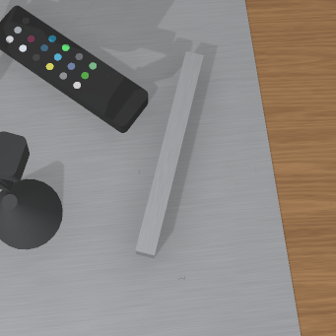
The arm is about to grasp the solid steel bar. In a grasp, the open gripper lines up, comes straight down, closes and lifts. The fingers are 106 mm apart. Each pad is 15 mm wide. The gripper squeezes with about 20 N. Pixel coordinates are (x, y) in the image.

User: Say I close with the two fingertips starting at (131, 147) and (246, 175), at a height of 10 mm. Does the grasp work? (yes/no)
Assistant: yes
